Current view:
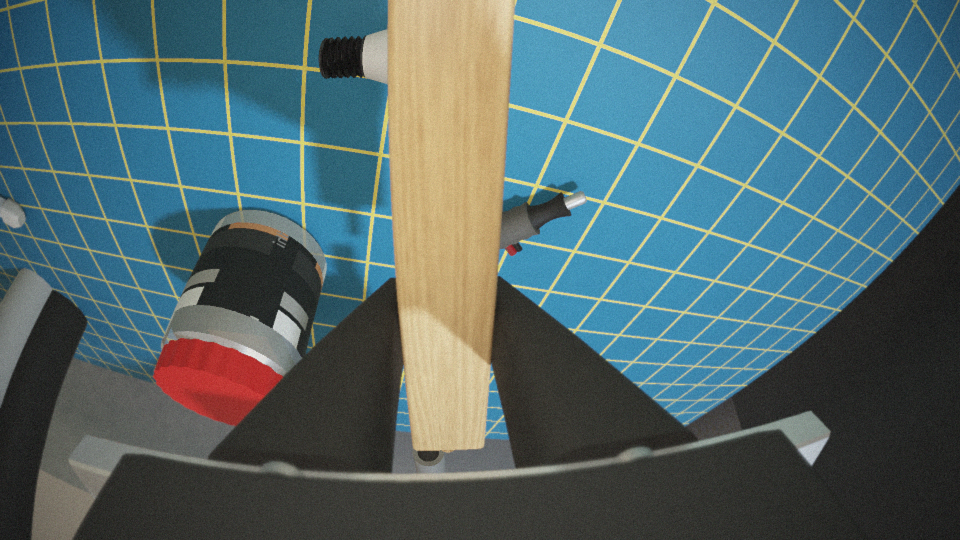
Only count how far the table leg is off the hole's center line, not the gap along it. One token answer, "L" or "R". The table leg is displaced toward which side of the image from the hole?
R

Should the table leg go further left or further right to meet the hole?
left
